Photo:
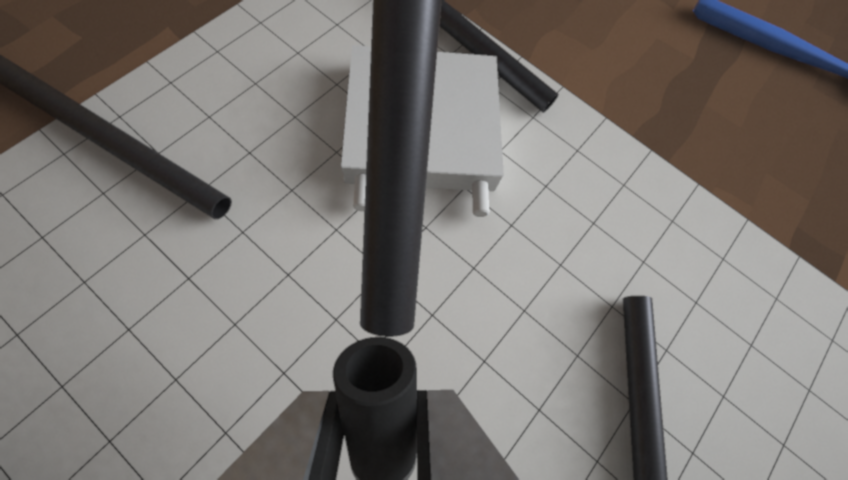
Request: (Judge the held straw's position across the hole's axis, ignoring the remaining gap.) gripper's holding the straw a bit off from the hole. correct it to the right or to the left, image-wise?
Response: to the left
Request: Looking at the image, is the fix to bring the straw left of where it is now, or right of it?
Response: The fix is to bring it left.
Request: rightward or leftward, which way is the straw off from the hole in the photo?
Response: rightward
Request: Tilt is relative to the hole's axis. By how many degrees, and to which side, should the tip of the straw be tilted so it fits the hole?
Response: 7.0° to the right
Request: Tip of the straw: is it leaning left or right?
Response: Left.
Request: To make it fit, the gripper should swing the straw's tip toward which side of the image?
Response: Right
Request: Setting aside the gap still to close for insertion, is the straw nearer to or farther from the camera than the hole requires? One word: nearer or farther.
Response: farther
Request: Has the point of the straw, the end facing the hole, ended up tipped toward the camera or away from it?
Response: Toward the camera
